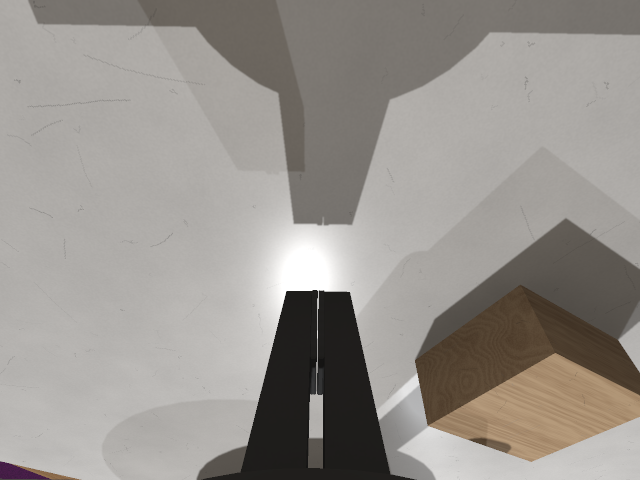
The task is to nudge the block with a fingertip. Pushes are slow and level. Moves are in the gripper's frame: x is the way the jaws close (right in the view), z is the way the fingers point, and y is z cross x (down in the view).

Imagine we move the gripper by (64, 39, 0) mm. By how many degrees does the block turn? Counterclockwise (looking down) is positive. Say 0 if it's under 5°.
0

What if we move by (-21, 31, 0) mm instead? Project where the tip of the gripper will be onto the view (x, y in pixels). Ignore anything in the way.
(255, 367)

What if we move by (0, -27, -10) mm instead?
(318, 265)

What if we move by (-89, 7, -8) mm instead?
(13, 342)

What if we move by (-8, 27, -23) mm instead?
(288, 429)
